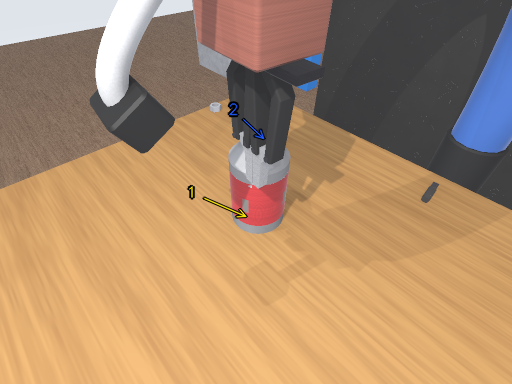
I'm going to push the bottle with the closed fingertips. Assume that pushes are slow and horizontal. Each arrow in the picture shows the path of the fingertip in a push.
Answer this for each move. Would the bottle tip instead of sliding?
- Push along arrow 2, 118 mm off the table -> Yes.
